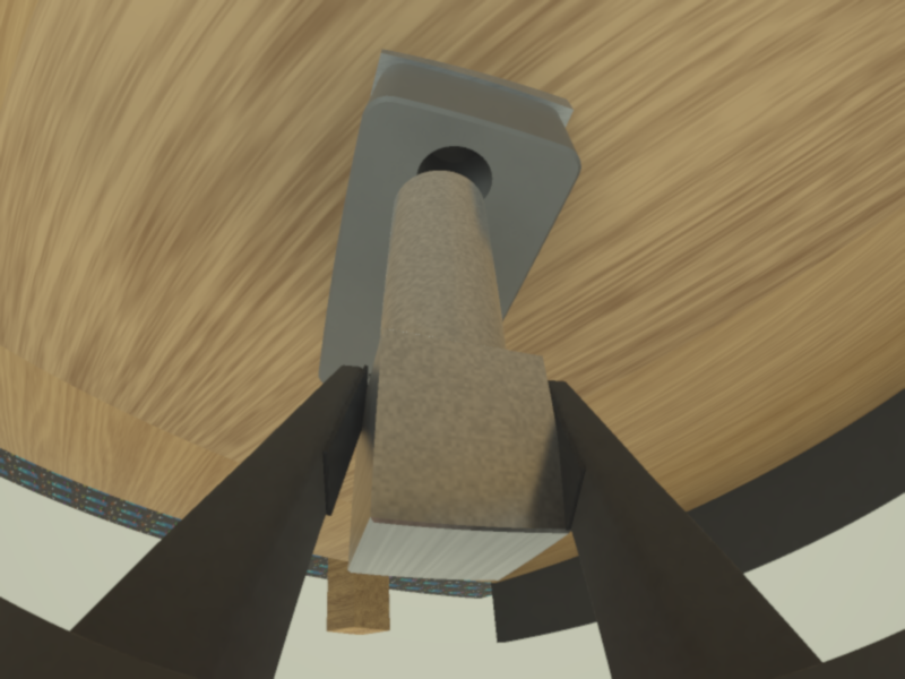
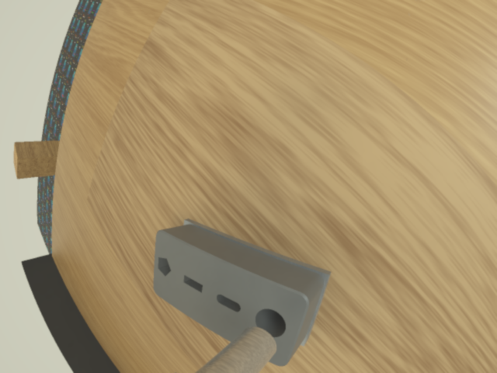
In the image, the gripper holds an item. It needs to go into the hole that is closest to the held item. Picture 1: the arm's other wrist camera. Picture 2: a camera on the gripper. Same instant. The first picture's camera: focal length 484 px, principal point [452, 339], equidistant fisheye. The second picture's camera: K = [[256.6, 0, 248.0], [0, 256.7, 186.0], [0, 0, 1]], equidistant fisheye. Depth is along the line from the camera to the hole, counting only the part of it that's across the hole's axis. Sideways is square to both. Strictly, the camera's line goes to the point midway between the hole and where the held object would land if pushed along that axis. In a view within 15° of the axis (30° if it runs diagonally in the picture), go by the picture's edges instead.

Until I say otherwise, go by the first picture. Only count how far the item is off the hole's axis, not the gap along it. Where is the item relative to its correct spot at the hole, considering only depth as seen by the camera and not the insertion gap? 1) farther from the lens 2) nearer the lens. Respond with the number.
2
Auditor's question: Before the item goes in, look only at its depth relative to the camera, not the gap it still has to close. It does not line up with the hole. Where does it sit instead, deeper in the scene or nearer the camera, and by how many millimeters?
Nearer the camera, 7.6 mm
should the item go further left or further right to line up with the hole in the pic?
further right
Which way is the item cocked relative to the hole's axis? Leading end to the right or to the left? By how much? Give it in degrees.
left, 2°
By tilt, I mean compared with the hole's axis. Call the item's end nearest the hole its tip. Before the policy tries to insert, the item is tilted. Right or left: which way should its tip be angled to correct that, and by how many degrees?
Right, 2 degrees
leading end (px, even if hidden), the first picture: [439, 207]
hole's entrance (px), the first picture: [454, 179]
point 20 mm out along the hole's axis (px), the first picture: [453, 210]
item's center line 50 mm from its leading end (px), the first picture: [442, 340]
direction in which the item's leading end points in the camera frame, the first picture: [-0.03, -0.75, 0.67]
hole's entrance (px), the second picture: [270, 323]
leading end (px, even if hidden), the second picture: [259, 341]
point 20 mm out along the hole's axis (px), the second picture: [257, 336]
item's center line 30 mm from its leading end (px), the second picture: [234, 367]
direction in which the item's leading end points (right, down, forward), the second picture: [0.51, -0.07, 0.86]
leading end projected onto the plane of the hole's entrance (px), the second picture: [279, 320]
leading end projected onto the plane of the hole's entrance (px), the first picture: [442, 159]
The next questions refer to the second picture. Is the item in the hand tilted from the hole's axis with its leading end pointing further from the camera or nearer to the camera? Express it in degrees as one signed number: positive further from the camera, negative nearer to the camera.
-2
